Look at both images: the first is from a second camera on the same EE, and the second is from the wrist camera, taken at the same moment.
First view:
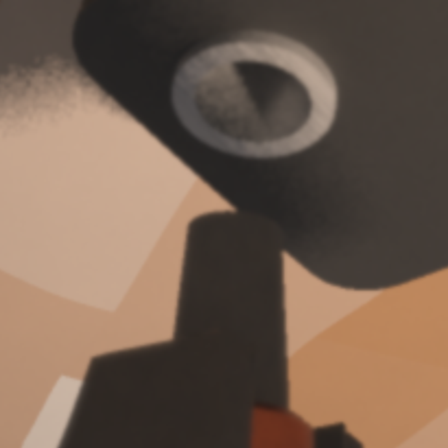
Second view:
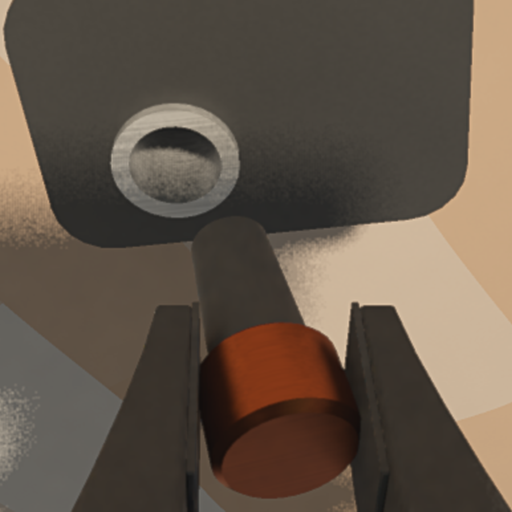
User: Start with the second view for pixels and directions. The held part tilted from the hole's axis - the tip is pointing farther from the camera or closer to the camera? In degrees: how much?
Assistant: 4° closer
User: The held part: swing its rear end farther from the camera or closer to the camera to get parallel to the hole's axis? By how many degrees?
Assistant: 4° closer
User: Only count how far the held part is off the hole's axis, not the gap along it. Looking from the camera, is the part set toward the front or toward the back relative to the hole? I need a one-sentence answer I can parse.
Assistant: It is set toward the back.
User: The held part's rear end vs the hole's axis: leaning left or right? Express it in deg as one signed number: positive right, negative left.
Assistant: 11
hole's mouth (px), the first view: x=253, y=103
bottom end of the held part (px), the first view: x=234, y=231
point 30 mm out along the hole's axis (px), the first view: x=226, y=358
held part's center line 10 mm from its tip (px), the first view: x=230, y=322
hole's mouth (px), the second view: x=175, y=166
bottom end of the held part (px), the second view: x=229, y=246
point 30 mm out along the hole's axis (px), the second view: x=163, y=325
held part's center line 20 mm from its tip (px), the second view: x=265, y=368
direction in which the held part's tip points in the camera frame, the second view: [-0.19, -0.62, 0.76]
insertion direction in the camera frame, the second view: [0.00, -0.58, 0.82]
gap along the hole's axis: 10.0 mm
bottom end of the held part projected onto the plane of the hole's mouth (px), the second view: x=228, y=199
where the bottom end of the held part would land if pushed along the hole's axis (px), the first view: x=243, y=158
